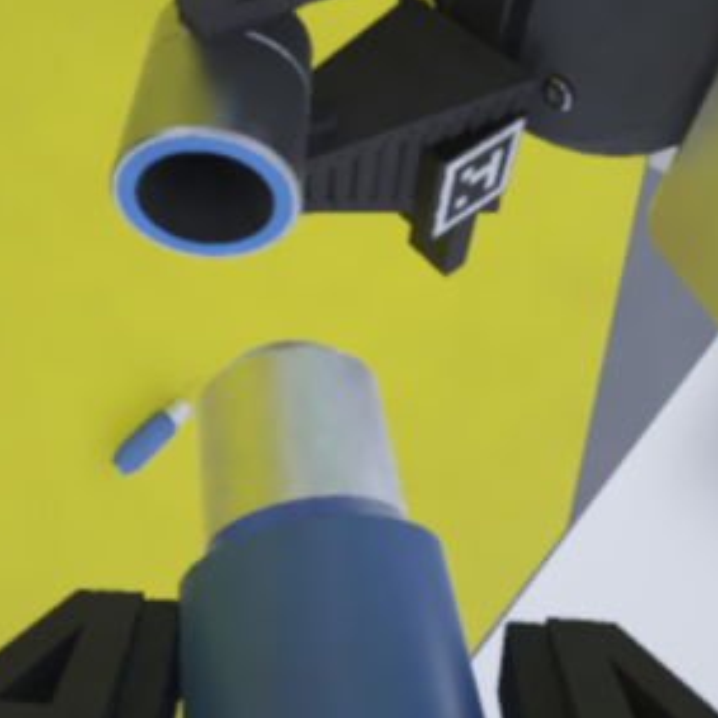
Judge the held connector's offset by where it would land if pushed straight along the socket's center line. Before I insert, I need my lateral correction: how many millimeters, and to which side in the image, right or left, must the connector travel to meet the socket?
8.5 mm, left
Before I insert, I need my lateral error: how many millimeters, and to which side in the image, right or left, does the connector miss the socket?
8.5 mm, right
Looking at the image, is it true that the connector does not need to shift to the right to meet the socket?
Yes
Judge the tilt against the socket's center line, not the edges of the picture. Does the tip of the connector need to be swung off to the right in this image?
Yes.
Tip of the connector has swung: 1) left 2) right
1
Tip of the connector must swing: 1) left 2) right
2
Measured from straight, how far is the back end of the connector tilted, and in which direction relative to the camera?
2°, toward the camera
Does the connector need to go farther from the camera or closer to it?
Farther from the camera, by 7.6 mm.
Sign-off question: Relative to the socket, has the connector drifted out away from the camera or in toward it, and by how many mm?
In toward the camera, 7.6 mm
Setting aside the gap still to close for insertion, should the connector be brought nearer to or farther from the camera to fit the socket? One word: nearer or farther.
farther
